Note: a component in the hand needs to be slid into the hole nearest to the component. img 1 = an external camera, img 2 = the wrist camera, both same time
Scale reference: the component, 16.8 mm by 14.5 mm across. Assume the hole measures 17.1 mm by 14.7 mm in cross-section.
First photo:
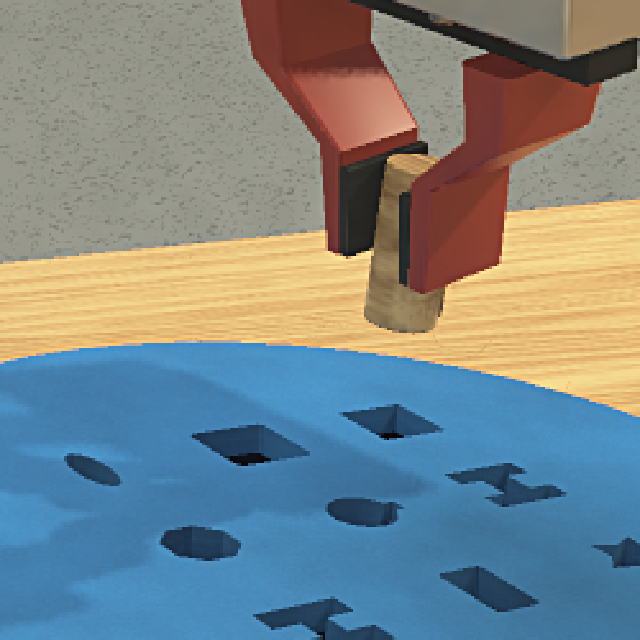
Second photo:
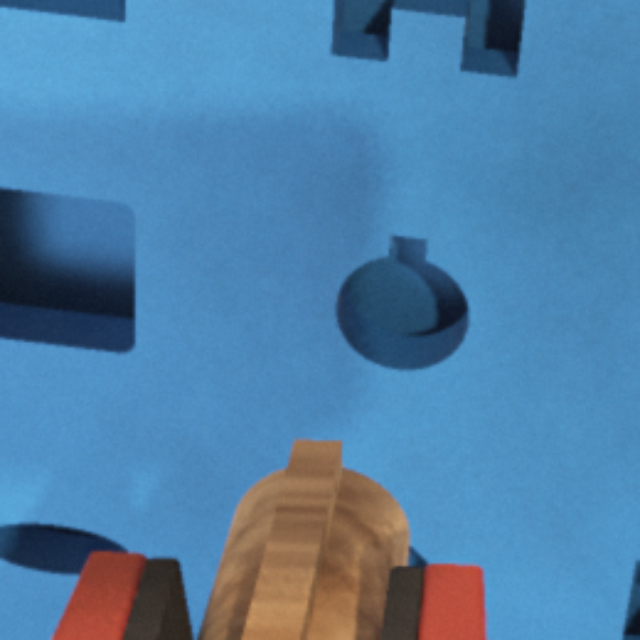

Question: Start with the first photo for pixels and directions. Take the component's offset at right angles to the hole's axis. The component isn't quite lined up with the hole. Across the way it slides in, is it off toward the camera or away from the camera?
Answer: away
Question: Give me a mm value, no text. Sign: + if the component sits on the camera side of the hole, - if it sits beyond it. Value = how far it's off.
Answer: -3.9
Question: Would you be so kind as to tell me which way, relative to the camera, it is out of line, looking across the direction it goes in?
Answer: Away from the camera
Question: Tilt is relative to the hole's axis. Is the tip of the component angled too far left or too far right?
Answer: Too far left
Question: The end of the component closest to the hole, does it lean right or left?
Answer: It leans left.
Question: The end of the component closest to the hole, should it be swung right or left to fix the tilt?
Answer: It should be swung right.
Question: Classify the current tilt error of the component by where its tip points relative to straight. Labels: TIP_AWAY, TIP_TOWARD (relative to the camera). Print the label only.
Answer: TIP_AWAY
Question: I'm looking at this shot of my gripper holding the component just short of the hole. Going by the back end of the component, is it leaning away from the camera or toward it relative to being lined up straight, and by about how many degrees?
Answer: Toward the camera, 2°
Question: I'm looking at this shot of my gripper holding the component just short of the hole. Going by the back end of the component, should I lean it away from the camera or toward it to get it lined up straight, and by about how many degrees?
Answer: Away from the camera, 2°
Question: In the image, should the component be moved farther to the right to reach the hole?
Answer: No
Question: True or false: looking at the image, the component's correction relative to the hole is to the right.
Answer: False
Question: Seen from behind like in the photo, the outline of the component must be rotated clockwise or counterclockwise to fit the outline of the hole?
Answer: clockwise
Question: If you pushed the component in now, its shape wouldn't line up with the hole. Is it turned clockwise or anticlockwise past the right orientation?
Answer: It's turned anticlockwise past it.
